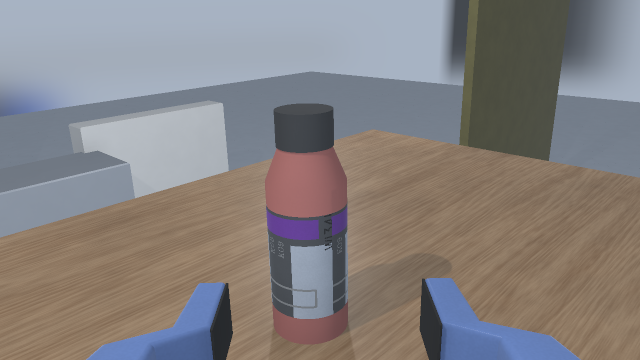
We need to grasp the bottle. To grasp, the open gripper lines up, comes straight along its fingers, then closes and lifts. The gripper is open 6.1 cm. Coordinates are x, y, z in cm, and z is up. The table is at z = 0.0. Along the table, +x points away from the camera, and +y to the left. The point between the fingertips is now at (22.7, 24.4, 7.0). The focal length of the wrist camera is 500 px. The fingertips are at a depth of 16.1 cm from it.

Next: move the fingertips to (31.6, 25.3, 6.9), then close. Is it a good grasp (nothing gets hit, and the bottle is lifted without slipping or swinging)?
Yes.

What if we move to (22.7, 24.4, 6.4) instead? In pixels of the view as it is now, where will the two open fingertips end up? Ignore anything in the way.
(232, 323) and (419, 319)

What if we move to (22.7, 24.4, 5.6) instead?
(234, 344) and (418, 340)
